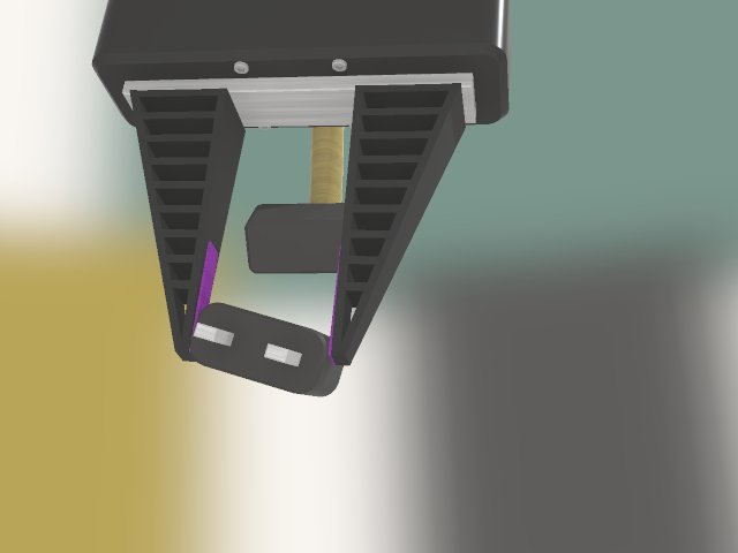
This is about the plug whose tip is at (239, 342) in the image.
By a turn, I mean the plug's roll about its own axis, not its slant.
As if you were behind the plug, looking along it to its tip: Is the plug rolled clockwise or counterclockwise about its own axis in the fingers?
counterclockwise
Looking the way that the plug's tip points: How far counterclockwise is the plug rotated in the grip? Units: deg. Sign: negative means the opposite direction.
15
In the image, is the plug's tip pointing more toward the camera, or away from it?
toward
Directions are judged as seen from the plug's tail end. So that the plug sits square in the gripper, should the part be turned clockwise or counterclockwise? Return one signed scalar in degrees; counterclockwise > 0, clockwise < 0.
-15
